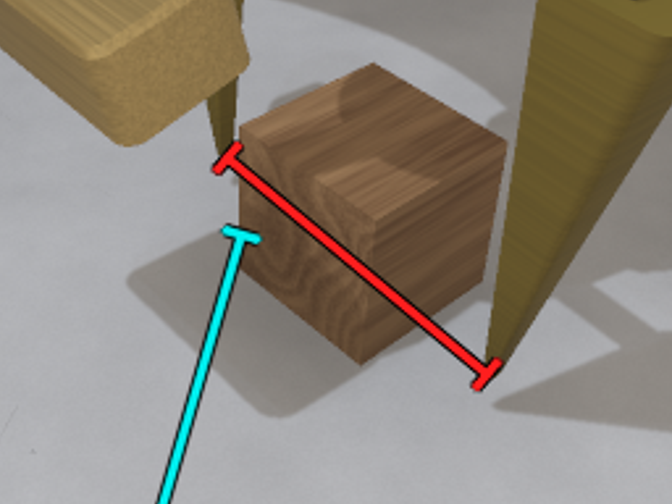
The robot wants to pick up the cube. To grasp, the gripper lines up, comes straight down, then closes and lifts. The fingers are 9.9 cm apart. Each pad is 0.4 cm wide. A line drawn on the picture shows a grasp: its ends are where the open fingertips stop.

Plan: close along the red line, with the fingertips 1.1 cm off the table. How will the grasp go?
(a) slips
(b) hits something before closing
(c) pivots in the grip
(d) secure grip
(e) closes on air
d
